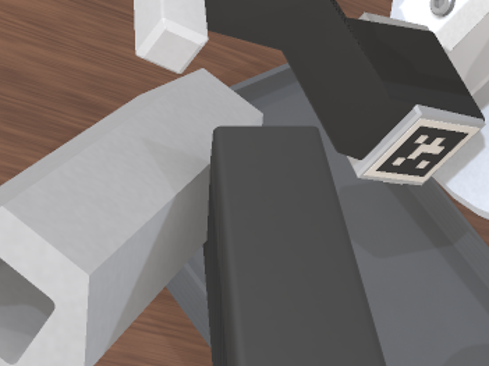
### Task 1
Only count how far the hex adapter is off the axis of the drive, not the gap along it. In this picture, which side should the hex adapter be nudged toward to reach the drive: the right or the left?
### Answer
It should be nudged toward the left.
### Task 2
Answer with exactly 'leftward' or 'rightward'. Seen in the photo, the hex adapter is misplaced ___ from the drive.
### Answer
rightward
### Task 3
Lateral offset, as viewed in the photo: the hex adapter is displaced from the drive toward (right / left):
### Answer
Right
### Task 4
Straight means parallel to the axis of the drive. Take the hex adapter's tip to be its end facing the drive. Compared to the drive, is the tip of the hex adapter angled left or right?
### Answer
Right.
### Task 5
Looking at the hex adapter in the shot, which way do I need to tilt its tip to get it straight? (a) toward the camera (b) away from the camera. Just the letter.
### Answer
a
